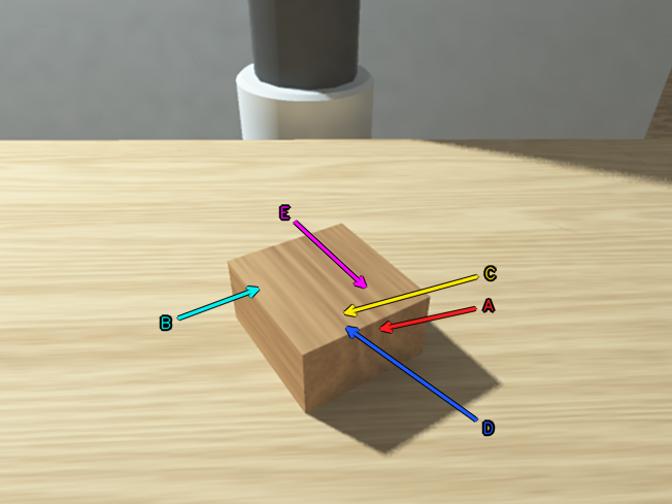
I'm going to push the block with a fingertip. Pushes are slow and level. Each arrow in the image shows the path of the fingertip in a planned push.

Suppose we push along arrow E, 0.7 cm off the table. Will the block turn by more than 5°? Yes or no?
Yes
